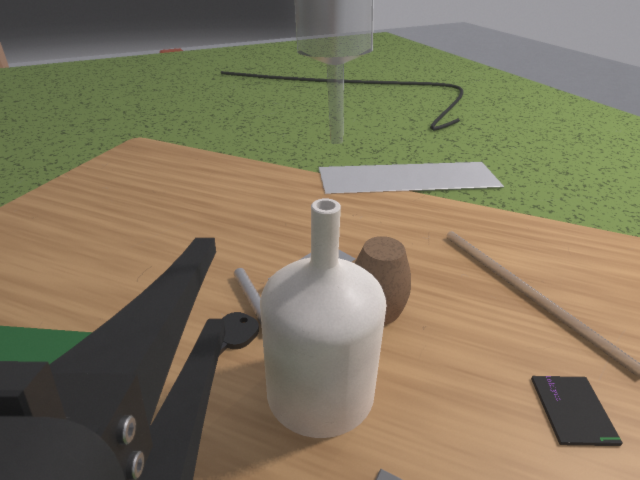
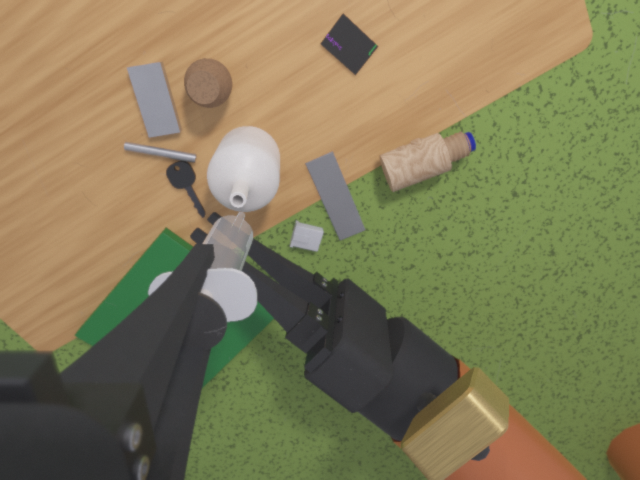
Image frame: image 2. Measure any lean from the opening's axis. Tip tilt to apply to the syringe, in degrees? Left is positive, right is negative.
+5°
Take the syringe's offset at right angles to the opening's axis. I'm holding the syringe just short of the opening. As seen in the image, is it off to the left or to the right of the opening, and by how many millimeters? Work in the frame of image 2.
To the right, 3.8 mm
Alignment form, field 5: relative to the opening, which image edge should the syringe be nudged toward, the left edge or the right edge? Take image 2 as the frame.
Left edge
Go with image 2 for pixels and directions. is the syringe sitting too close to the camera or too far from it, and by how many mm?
too close to the camera, 1.2 mm
